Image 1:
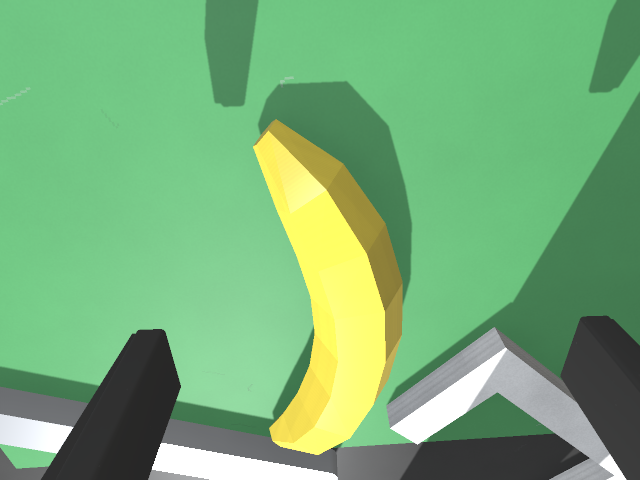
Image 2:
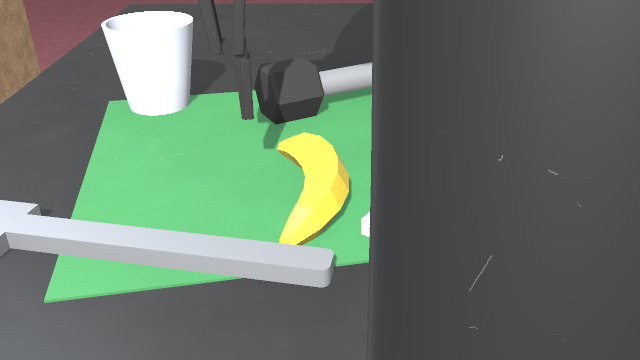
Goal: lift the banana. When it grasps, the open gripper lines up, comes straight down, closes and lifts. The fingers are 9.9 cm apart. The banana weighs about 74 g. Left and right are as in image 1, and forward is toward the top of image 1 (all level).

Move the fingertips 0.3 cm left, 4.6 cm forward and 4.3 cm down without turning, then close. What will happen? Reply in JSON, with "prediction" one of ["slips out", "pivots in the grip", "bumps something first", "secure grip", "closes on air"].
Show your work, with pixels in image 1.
Open fingertips: [179, 131] and [527, 118]
Their height above the table: 1.1 cm
Way in: clear.
The fingers overlap it by 0.4 cm from their tips.
They meet a corner or a slope.
That's too steep for friction to hold.
Answer: {"prediction": "slips out"}

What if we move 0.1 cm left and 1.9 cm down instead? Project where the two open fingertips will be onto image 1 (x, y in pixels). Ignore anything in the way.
[189, 311] and [531, 301]

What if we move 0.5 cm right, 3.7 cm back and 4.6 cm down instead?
[238, 341] and [493, 333]

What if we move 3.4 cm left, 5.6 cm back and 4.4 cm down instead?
[147, 379] and [389, 372]
